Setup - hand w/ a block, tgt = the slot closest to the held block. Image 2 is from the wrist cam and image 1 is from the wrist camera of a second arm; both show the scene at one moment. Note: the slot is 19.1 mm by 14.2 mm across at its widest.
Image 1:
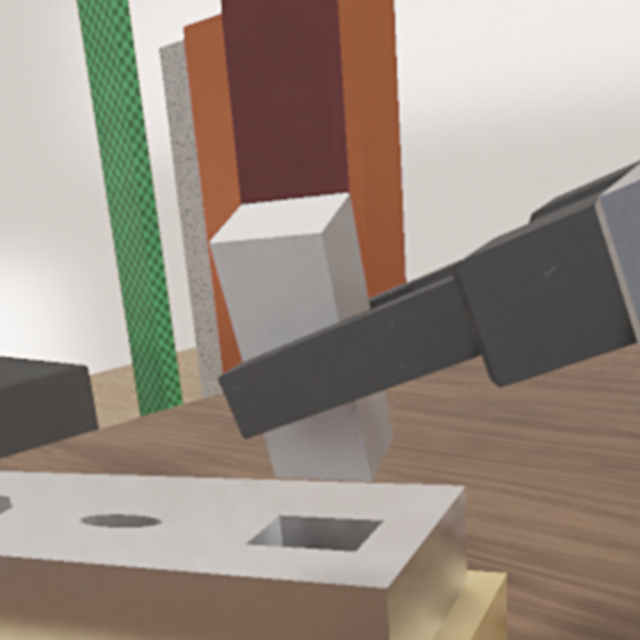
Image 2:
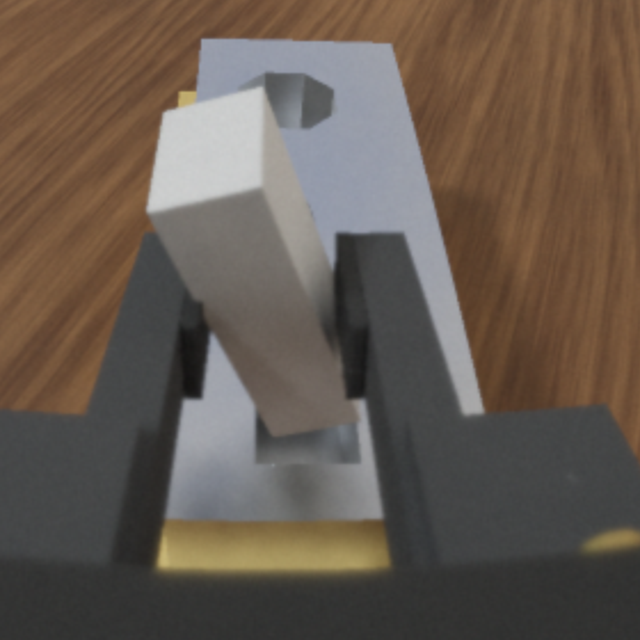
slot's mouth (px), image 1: (315, 532)
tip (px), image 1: (334, 458)
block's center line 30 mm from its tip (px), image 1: (293, 282)
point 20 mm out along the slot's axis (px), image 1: (305, 413)
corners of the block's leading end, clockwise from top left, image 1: (300, 436), (393, 438), (371, 482), (276, 477)
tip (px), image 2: (314, 378)
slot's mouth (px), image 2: (305, 407)
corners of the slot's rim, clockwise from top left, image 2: (254, 355), (349, 355), (361, 463), (255, 464)
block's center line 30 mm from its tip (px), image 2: (237, 212)
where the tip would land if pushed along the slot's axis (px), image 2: (307, 432)
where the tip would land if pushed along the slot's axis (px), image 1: (340, 533)
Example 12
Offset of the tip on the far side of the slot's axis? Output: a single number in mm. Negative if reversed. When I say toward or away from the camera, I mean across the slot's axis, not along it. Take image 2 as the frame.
-4.3
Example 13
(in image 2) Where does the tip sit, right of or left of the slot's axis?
right
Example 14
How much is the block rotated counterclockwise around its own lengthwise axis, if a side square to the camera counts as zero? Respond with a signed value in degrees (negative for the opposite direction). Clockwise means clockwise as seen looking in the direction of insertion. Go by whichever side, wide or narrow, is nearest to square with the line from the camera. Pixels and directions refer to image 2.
-18
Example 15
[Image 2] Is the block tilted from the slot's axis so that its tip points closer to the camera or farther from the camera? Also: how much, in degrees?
farther, 3 deg
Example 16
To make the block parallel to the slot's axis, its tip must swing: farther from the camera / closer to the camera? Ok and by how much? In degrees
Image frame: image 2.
closer, 3 deg
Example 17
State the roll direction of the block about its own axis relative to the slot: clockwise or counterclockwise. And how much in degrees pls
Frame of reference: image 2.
clockwise, 1 deg
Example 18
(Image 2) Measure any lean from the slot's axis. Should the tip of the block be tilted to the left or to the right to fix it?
The tip should be tilted to the left.
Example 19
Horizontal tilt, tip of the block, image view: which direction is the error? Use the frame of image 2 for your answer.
Right
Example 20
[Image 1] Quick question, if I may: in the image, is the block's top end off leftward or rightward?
It is off 7° leftward.
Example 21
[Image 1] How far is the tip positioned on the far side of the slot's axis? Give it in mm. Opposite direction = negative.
-1.6
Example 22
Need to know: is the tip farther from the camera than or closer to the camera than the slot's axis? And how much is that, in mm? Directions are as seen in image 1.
closer, 1.6 mm
